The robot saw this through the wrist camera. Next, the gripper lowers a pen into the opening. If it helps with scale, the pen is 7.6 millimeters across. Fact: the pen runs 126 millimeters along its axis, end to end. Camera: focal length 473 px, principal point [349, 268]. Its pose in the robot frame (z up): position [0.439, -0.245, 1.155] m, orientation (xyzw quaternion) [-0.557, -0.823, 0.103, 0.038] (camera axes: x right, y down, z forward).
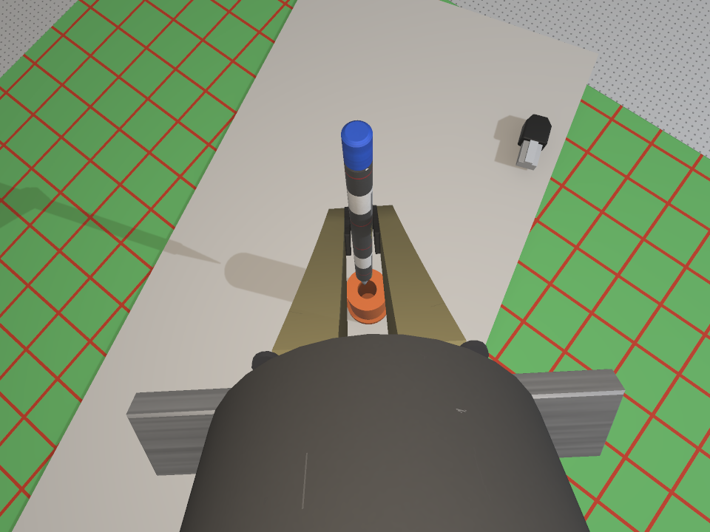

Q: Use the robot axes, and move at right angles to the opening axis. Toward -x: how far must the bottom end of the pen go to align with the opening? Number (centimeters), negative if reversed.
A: -0.06
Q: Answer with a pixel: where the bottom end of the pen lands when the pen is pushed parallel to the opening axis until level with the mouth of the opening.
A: [364, 287]
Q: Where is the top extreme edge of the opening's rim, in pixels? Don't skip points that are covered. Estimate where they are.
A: [367, 279]
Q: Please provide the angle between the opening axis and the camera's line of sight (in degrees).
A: 10
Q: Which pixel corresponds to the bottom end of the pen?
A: [364, 284]
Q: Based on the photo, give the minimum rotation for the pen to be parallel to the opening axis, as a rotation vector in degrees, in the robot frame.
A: [-2, 6, 0]
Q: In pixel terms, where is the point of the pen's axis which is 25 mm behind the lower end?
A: [363, 268]
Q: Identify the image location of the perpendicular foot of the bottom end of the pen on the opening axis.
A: [366, 286]
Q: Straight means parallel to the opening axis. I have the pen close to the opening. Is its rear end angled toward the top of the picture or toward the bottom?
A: Top
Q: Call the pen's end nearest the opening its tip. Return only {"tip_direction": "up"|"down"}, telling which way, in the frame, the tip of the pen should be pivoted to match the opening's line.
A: {"tip_direction": "up"}
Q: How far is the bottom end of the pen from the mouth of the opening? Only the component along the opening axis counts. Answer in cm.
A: Hard to tell from nearly end-on: about 0.00 to 2.10 cm. A side view would settle it.
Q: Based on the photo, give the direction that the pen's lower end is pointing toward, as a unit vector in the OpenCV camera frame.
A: [0.04, 0.32, 0.95]
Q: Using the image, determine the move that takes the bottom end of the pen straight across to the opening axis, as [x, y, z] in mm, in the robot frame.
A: [0.6, 1.4, 0.0]
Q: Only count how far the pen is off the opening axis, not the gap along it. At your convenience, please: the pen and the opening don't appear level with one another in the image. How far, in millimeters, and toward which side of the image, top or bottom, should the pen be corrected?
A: Toward the bottom, 1.0 mm
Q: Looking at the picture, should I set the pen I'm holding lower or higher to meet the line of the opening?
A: lower
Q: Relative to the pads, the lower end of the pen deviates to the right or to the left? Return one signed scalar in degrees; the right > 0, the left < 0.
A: 0
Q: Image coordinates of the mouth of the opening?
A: [367, 289]
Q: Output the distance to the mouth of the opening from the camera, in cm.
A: 23.9 cm
